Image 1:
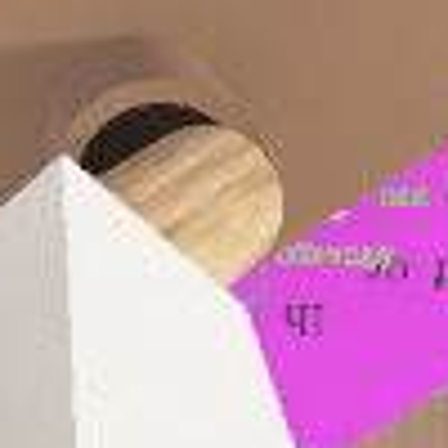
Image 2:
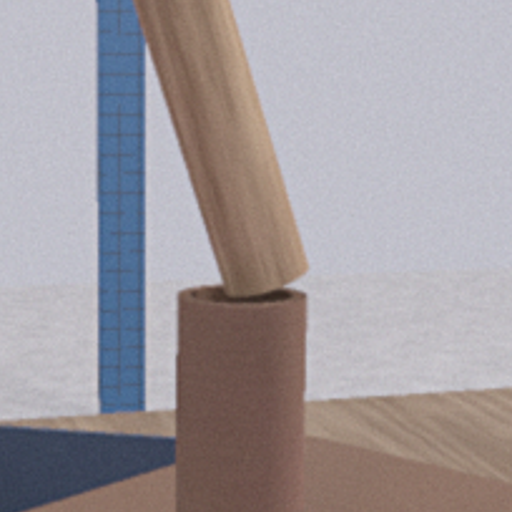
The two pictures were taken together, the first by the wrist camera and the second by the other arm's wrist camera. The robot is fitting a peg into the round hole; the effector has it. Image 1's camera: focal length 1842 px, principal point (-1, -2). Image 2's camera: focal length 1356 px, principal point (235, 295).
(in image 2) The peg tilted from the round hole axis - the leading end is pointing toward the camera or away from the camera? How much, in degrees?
Away, 7°
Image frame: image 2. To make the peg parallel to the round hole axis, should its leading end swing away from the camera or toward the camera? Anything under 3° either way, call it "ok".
Toward
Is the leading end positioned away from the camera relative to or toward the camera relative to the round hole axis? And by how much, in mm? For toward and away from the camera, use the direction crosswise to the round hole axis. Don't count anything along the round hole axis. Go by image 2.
Away, 1 mm
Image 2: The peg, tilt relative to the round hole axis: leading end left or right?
Right
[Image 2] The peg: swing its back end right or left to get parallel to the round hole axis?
Right
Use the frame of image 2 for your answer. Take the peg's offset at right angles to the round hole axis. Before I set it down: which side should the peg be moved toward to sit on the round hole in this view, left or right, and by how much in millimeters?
Left, 4 millimeters
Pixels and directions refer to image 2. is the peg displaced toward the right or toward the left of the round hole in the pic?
toward the right
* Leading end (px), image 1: (207, 201)
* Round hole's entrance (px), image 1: (162, 189)
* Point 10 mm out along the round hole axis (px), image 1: (170, 212)
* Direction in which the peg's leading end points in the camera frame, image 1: [0.34, -0.09, 0.94]
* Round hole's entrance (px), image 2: (242, 294)
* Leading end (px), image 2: (267, 279)
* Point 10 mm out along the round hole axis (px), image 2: (242, 223)
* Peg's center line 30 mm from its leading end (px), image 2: (203, 72)
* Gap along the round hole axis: 2 mm
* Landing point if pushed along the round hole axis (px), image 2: (267, 294)
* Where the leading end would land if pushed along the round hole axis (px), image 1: (205, 196)
